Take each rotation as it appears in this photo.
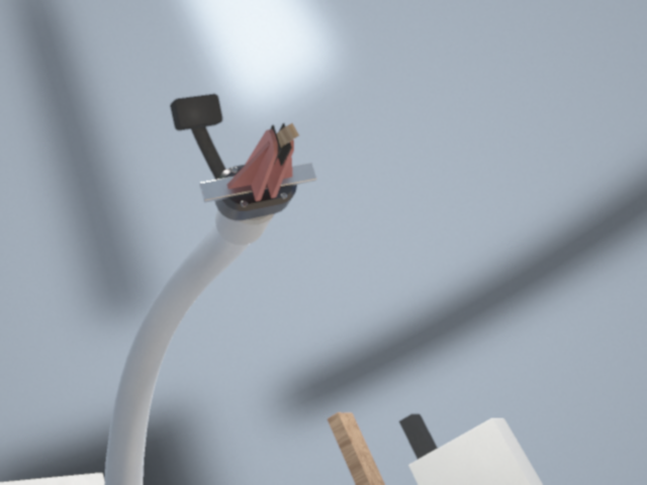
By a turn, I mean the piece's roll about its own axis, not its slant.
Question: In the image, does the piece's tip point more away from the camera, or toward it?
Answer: Toward
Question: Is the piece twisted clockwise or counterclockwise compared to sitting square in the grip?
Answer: Counterclockwise
